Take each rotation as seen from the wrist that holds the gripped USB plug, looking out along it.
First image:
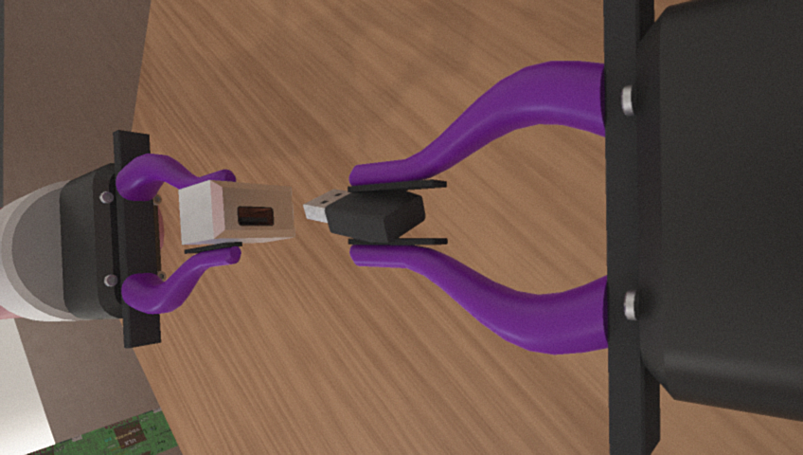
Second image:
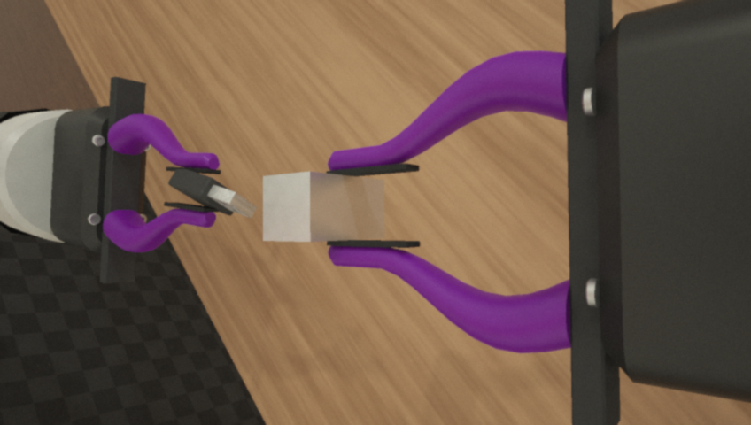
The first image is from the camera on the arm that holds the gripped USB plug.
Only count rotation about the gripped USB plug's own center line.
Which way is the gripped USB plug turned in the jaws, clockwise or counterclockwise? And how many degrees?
25° counterclockwise
